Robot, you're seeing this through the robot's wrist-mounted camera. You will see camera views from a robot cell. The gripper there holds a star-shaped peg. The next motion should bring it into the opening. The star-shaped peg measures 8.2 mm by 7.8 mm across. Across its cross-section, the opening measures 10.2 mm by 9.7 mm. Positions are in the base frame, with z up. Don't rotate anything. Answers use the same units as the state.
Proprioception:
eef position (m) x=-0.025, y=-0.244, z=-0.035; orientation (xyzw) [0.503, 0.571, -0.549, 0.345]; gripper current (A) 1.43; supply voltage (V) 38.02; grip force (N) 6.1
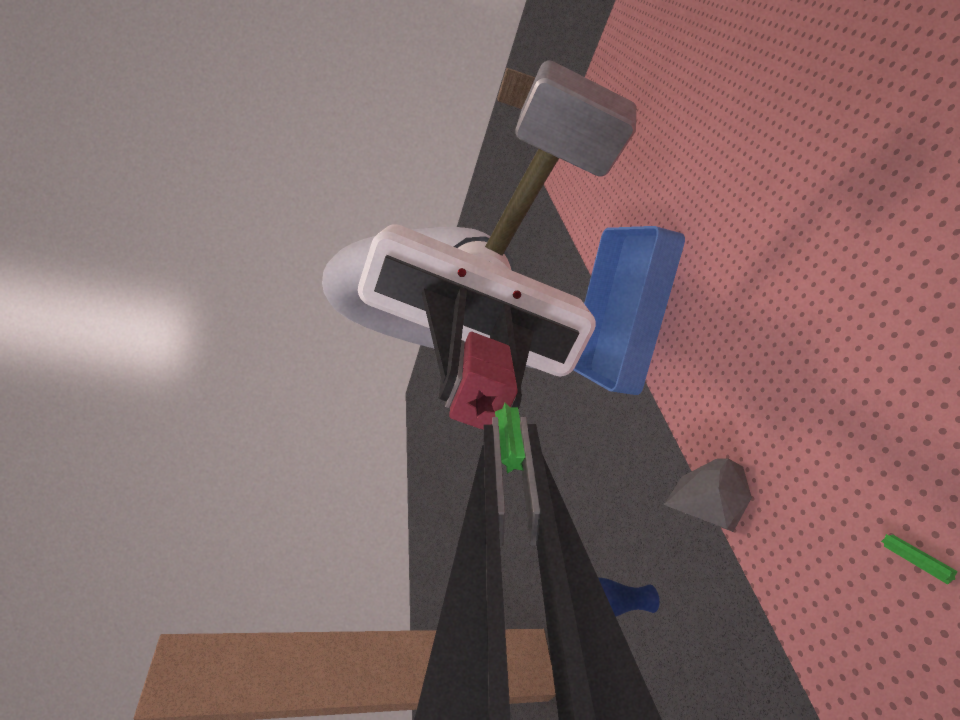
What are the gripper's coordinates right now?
x=-0.025, y=-0.244, z=-0.035
